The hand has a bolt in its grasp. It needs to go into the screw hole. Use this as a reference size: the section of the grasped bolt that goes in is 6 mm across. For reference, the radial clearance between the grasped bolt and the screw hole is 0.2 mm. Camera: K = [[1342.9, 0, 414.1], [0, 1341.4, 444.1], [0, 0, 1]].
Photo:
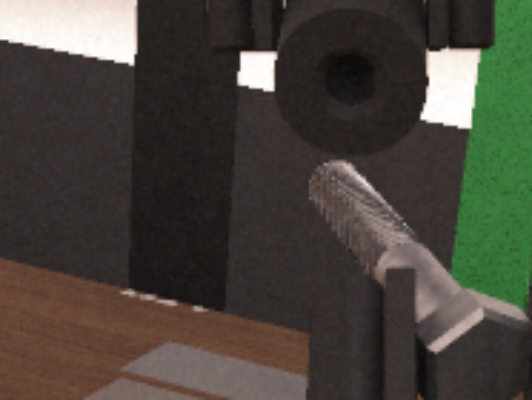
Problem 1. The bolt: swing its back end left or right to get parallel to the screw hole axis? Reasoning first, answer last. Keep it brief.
Tip at (335, 186)
30 mm back along its center line: (436, 310)
If it were straight, that would be at (321, 348)
The difference has a component of 111.4 px right
At about 11.55 px/mm, that's 111.4 / 11.55 = 9.6 mm
Its back end leans asin(9.6 / 30) = 19° that way, so its tip points left
Answer: left
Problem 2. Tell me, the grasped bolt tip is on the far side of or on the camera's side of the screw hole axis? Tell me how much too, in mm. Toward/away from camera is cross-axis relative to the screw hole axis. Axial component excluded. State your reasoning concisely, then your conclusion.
Tip at (335, 186), screw hole at (350, 85)
Gap along the axis ≈ 27.7 mm
Pushed straight in, it lands at (344, 79)
Its miss has a component of 5.3 px towards the camera
Scale that way ≈ 7.88 px/mm
Offset = 5.3 / 7.88 = 0.7 mm
Answer: camera's side, 0.7 mm
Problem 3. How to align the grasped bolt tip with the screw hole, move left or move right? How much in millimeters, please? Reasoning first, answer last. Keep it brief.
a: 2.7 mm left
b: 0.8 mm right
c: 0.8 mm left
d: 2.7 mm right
Tip at (335, 186), screw hole at (350, 85)
Gap along the axis ≈ 27.7 mm
Pushed straight in, it lands at (344, 79)
Its miss has a component of 6.8 px left
Scale that way ≈ 8.32 px/mm
Offset = 6.8 / 8.32 = 0.8 mm
Answer: b
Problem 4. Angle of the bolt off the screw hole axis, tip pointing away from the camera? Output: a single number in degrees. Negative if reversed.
7
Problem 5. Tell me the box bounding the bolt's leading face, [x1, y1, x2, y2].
[308, 160, 361, 212]
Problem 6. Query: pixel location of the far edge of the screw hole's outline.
(348, 109)
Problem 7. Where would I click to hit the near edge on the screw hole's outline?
(352, 59)
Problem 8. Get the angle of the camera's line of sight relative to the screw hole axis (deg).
23°
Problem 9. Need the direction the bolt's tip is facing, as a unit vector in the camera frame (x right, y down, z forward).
[-0.34, -0.51, 0.79]
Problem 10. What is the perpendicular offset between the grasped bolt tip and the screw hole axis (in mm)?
1.1 mm
